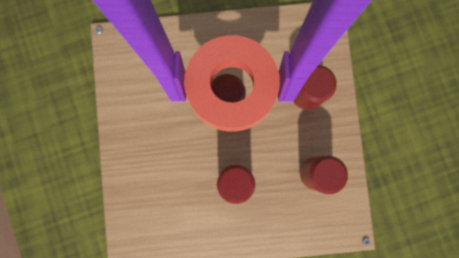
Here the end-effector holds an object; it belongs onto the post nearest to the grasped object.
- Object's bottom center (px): [232, 87]
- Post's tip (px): [226, 91]
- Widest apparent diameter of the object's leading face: 89 px
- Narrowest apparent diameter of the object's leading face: 86 px
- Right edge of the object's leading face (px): [276, 87]
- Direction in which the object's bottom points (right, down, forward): [0.00, 0.12, 0.99]
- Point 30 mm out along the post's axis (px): [225, 76]

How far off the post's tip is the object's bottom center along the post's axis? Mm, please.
Can't tell exactly when looking along the axis: probably 0 to 16 mm. A look from the side would settle it.
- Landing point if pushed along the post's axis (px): [231, 91]
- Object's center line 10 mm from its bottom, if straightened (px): [232, 82]

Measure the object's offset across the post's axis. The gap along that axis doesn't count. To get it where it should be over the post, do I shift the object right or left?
left

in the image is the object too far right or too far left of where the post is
too far right
